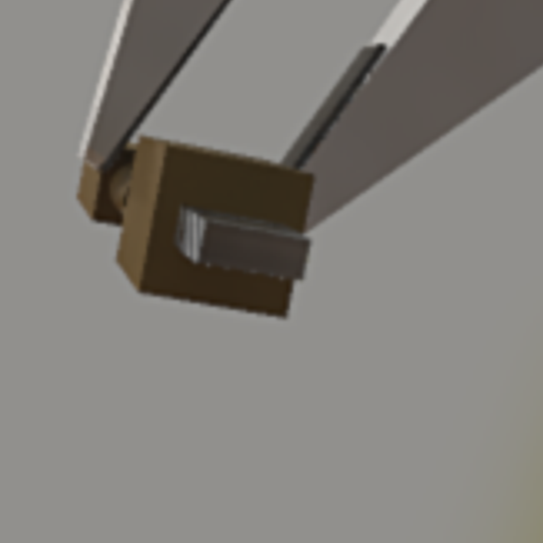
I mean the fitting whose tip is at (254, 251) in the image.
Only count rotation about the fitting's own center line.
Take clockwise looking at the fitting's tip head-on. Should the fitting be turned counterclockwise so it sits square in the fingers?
No
